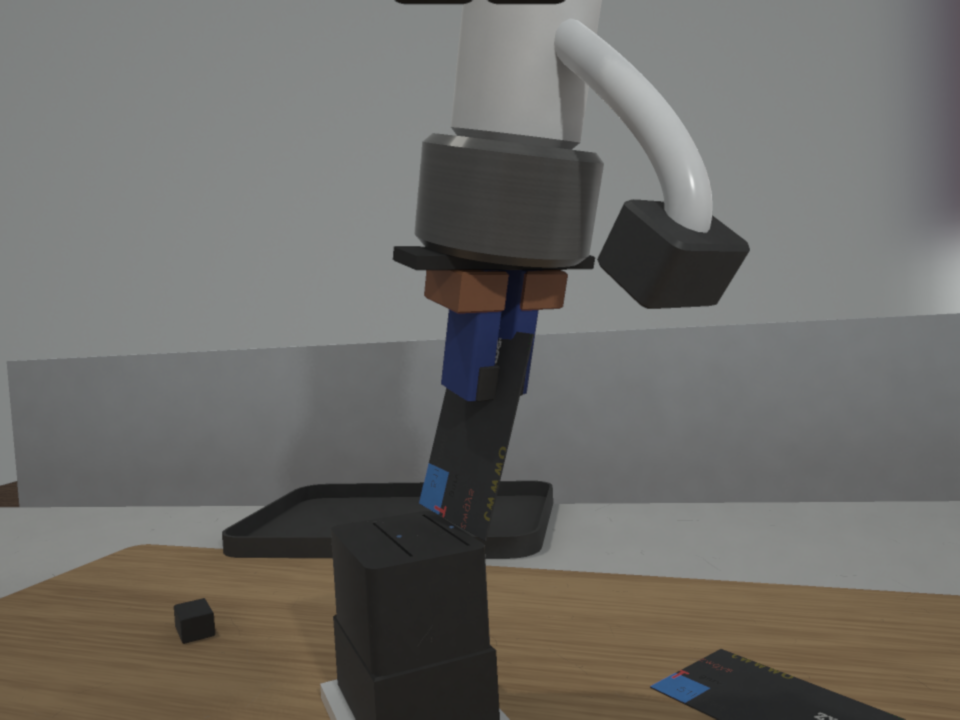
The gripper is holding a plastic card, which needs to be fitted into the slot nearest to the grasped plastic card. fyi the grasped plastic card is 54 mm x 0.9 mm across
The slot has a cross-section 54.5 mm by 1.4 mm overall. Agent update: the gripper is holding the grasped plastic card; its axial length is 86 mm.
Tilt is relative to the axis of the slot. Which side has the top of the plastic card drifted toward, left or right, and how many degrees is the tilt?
Right, 16°

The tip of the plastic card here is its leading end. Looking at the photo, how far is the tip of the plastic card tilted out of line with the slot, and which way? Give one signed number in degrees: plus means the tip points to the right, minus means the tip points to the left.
-16°

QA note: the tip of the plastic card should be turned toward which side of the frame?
Right

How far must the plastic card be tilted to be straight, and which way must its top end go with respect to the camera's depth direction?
3 degrees, top end toward the camera

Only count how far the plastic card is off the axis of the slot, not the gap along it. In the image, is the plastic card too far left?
No

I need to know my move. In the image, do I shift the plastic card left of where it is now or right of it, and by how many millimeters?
Left of it, 2.8 mm

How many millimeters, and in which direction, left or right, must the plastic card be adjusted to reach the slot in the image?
2.8 mm, left
